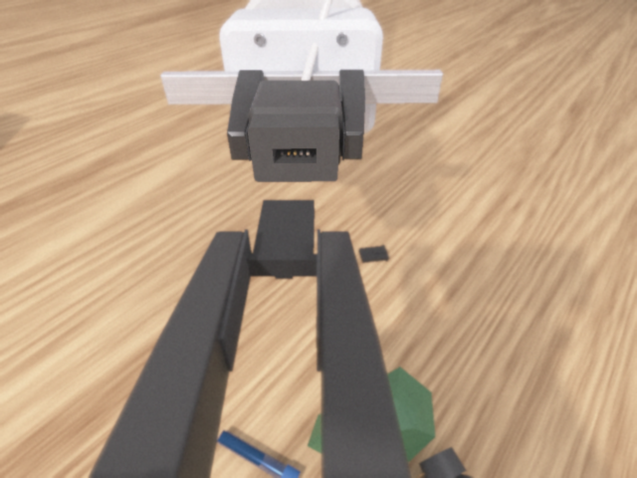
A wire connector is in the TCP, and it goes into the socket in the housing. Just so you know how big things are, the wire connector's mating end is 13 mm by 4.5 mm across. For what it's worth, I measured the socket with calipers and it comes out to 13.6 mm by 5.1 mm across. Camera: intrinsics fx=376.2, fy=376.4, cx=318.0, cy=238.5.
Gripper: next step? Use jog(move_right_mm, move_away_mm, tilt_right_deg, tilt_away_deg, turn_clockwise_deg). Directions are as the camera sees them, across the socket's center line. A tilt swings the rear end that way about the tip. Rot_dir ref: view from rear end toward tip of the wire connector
jog(0.0, 0.0, 0, 0, 0)
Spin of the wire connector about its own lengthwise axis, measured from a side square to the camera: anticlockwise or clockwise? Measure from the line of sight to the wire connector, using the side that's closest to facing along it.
Anticlockwise
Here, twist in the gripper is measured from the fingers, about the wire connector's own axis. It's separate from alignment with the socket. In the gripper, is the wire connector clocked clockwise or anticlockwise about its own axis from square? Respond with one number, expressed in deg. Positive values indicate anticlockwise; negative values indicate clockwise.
0
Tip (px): (289, 206)
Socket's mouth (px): (294, 156)
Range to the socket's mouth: 12.0 cm
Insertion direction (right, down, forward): [0.00, -0.65, 0.76]
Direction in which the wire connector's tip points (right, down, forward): [0.00, -0.65, 0.76]
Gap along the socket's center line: 26.8 mm
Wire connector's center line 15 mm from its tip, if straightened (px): (285, 244)
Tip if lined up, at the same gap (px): (289, 206)
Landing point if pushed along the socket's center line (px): (294, 156)
